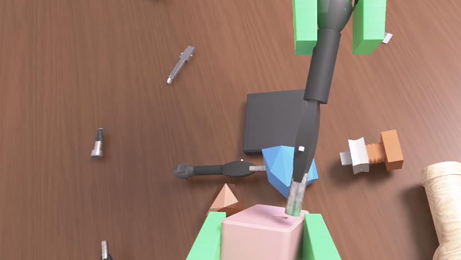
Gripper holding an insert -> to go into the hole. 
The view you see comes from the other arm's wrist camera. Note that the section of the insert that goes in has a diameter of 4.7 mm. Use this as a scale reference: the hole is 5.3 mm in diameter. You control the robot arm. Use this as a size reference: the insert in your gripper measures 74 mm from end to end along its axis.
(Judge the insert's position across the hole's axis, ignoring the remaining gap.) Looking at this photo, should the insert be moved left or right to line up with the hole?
It should be moved left.
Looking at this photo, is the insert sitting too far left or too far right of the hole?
It's sitting too far right.
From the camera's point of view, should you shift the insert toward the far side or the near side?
The far side
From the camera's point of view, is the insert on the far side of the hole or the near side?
The near side
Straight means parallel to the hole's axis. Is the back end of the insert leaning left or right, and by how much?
Right, 6.5°
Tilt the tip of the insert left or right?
Right
